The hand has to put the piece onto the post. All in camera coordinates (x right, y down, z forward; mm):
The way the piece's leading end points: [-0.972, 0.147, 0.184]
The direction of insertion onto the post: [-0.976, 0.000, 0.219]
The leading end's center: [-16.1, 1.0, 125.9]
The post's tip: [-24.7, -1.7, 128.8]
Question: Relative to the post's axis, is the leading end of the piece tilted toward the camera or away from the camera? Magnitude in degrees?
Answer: toward, 2.0 degrees

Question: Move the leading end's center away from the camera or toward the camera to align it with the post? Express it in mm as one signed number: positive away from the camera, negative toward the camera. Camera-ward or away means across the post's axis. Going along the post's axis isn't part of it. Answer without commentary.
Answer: 1.0

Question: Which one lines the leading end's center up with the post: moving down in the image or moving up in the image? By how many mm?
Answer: up, 2.7 mm

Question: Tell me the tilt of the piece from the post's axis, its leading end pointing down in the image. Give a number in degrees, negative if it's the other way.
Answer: 8.4
